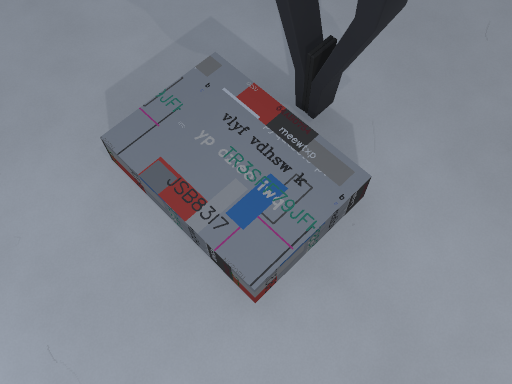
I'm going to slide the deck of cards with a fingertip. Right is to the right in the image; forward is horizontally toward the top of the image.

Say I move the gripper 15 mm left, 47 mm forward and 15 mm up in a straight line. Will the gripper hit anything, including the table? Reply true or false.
false
